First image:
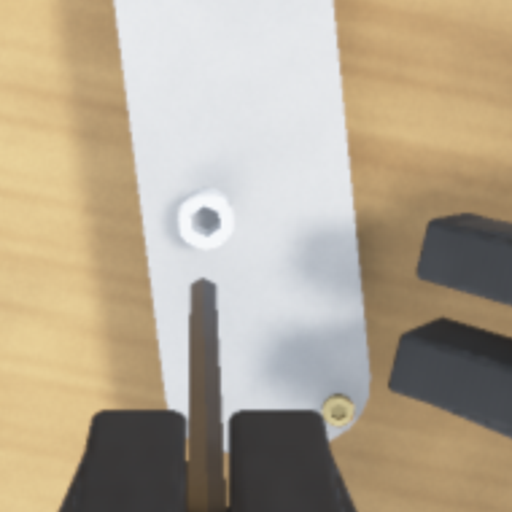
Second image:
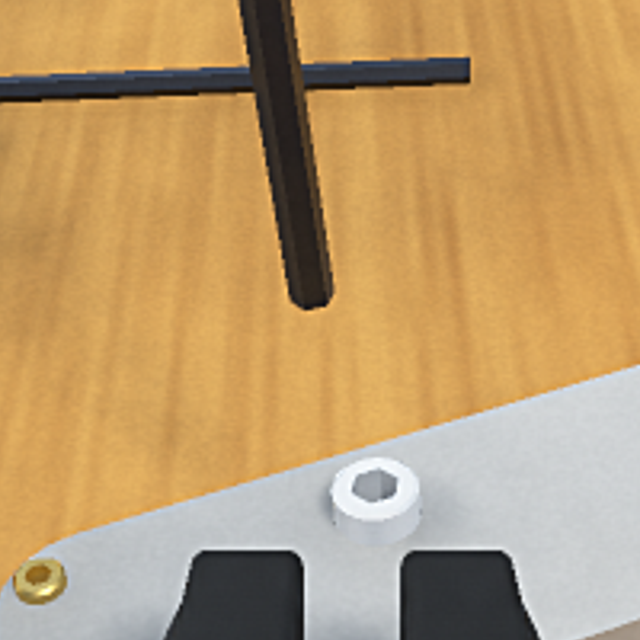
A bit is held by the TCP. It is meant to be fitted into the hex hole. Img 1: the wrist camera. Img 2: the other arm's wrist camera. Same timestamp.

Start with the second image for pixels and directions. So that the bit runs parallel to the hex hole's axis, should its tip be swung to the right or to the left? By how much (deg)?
left, 2 degrees

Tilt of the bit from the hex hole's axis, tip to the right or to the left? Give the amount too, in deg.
right, 2 degrees

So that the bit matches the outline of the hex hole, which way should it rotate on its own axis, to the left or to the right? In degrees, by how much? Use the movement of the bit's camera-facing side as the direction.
right, 7 degrees
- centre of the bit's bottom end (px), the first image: (202, 291)
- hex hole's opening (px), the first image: (205, 221)
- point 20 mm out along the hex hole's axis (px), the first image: (205, 255)
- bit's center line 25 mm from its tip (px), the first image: (204, 357)
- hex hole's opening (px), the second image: (375, 485)
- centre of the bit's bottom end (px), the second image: (312, 298)
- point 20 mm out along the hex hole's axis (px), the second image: (359, 326)
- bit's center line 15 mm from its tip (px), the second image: (290, 159)
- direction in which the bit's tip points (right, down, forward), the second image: [0.11, 0.78, 0.62]
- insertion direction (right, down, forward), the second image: [0.08, 0.79, 0.61]
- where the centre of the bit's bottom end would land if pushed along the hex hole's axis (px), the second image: (335, 491)
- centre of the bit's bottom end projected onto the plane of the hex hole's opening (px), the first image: (203, 246)
